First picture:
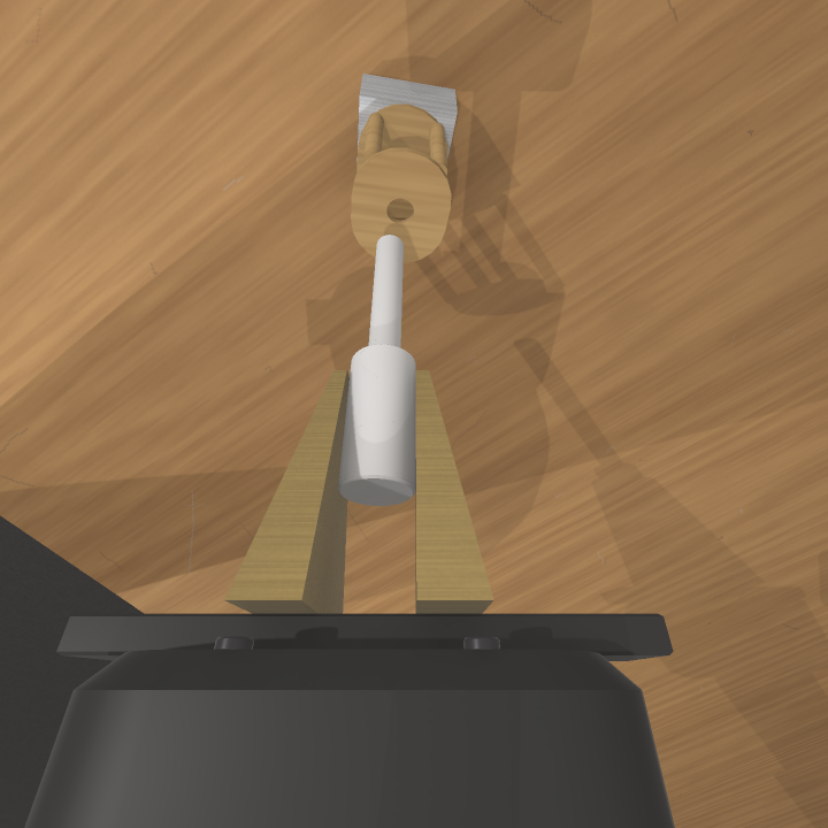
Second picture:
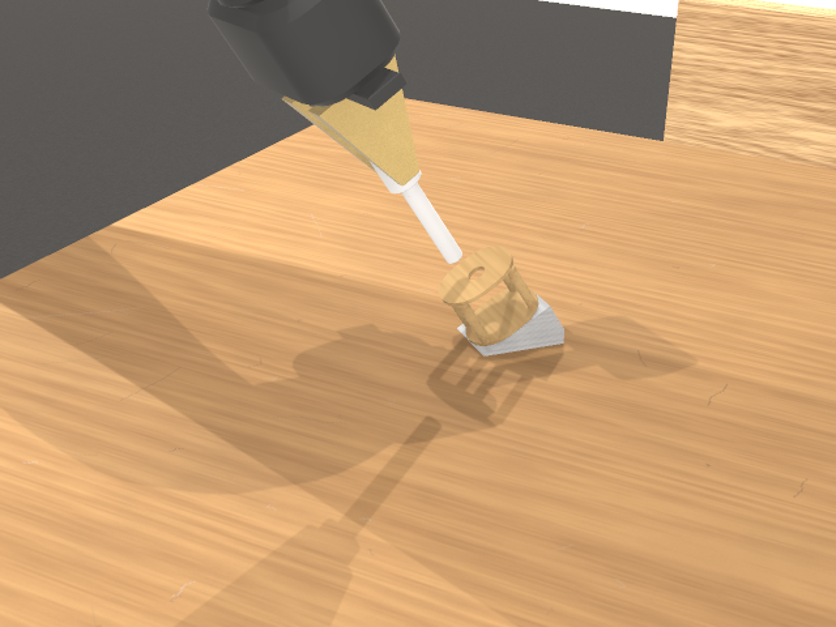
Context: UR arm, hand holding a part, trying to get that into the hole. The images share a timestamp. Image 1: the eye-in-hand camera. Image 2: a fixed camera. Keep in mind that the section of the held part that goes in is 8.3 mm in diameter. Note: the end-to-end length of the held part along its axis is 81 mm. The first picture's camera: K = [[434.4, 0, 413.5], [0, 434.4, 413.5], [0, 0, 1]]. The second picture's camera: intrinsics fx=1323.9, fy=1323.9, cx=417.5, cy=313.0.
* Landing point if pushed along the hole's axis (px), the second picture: [467, 276]

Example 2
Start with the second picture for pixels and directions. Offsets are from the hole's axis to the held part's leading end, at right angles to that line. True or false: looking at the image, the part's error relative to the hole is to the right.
False

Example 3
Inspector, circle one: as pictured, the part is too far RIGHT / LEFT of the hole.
Left

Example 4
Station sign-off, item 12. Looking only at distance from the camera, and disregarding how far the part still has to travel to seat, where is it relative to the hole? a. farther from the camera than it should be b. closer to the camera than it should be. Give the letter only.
a

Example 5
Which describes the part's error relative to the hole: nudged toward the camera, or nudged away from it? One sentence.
It's nudged away from the camera.
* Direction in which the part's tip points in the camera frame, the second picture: [0.48, 0.69, 0.54]
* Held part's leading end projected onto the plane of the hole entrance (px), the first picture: [391, 222]
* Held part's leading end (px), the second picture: [455, 257]
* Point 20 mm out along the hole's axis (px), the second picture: [456, 241]
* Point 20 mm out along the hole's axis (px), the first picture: [399, 252]
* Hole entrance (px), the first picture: [400, 211]
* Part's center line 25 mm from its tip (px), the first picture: [387, 303]
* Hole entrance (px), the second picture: [476, 273]
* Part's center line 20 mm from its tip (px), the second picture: [434, 225]
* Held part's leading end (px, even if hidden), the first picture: [390, 245]

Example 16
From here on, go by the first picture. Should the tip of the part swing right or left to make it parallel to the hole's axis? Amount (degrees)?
0°
